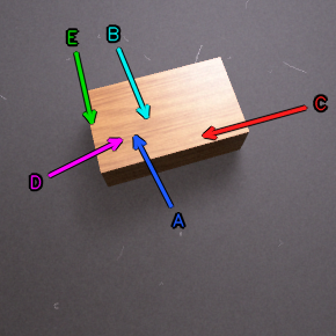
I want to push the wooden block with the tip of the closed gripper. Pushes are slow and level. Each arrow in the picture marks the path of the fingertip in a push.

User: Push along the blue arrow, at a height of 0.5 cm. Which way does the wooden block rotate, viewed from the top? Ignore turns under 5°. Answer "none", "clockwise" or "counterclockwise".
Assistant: clockwise
